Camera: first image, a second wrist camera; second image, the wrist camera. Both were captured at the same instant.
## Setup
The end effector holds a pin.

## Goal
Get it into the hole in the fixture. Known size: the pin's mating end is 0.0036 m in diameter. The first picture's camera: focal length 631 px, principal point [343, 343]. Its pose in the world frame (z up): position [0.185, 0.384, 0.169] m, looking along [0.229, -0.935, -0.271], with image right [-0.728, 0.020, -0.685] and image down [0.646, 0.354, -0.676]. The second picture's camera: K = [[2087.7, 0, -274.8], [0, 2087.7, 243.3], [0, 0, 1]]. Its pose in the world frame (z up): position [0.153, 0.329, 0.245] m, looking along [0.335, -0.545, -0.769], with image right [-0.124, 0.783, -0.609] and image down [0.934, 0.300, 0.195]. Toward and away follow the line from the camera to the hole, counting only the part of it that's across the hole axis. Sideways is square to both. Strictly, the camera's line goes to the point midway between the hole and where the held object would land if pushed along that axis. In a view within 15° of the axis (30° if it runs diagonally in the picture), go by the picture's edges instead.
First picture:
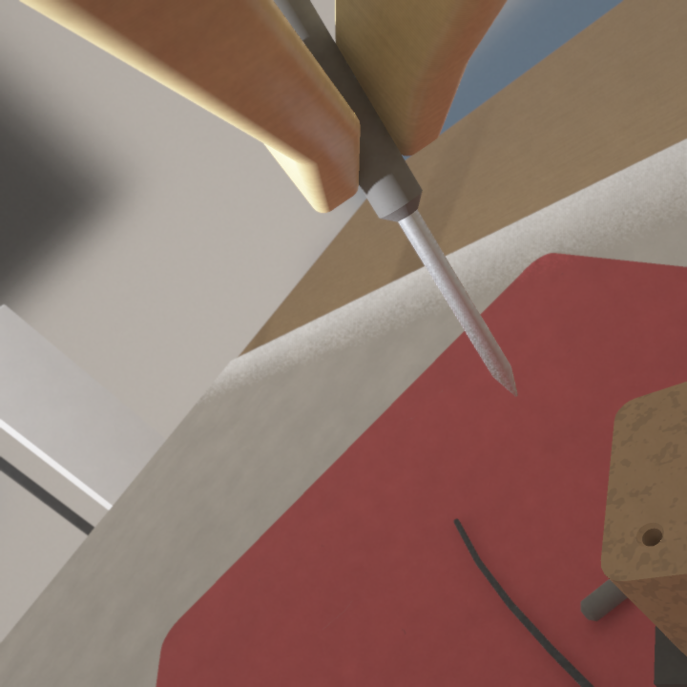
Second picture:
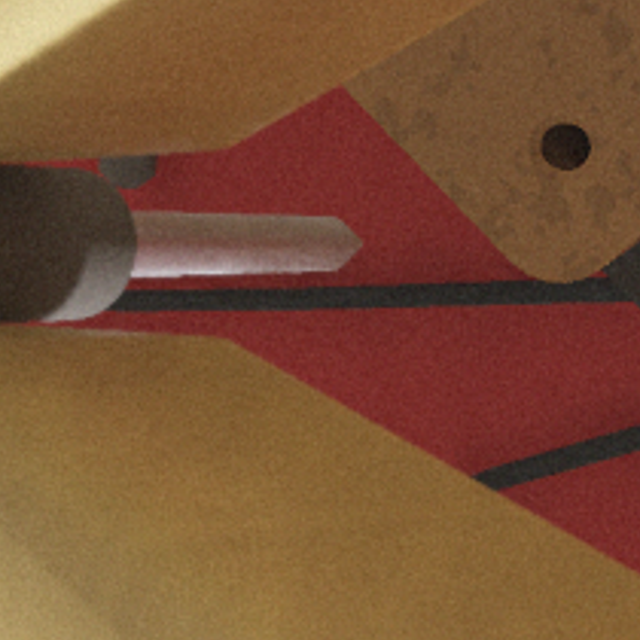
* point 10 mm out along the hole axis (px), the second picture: [523, 168]
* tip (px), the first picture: [516, 395]
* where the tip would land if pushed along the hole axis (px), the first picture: [643, 531]
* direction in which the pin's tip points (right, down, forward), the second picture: [0.63, 0.00, 0.78]
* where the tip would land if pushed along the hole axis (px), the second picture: [541, 149]
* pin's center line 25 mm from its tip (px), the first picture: [443, 275]

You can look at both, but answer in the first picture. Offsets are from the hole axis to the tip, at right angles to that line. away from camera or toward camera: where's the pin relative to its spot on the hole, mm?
away from camera, 1.6 mm

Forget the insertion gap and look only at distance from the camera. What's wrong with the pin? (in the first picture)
Too far from the camera.

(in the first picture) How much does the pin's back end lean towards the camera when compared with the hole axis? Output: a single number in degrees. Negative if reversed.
-3
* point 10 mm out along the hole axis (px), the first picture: [619, 502]

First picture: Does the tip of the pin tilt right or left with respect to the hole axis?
left

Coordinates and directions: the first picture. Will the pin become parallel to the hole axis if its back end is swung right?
no
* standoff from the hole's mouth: 39.4 mm
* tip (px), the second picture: [359, 243]
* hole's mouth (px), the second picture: [562, 148]
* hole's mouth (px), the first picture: [649, 534]
